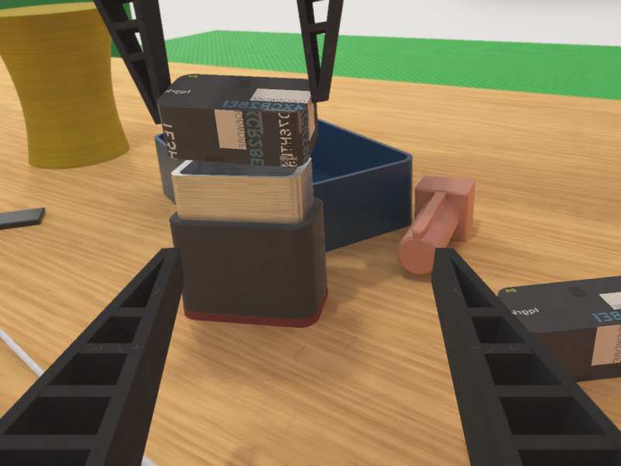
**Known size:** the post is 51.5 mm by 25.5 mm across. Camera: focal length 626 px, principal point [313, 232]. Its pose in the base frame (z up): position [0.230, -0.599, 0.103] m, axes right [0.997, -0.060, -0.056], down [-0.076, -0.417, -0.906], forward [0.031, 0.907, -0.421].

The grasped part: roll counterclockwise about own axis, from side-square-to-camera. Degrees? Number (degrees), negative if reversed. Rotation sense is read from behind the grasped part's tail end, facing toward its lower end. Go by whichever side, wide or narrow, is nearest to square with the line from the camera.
-20
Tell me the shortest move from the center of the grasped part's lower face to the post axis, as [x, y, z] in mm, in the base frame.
[-1.2, -4.7, 0.0]
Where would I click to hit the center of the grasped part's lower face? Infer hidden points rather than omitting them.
[243, 144]
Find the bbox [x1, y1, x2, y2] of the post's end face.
[167, 154, 313, 178]
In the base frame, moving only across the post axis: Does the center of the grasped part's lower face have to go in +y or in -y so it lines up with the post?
-y
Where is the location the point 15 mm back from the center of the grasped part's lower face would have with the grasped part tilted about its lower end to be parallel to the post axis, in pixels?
[239, 106]
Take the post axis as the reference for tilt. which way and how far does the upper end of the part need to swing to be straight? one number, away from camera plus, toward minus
+12°
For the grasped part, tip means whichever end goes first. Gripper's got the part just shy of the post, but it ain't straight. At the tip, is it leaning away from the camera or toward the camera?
Away
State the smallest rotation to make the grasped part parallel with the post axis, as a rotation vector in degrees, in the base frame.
[-12, 0, 0]
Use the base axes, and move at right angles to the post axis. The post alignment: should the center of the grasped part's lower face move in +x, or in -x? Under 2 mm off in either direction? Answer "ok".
ok
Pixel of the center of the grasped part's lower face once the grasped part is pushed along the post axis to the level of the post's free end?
[245, 161]
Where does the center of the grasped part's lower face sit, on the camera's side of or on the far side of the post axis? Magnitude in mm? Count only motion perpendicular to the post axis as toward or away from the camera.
4.6 mm to the far side
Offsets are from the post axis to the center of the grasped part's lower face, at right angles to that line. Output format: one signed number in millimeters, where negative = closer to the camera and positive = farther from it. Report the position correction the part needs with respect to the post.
-4.6
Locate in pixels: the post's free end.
[242, 165]
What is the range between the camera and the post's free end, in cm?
24.8 cm
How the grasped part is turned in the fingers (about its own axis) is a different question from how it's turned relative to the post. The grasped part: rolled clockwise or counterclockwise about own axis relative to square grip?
Clockwise
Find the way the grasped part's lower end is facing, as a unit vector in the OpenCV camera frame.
[0.04, 0.80, 0.60]
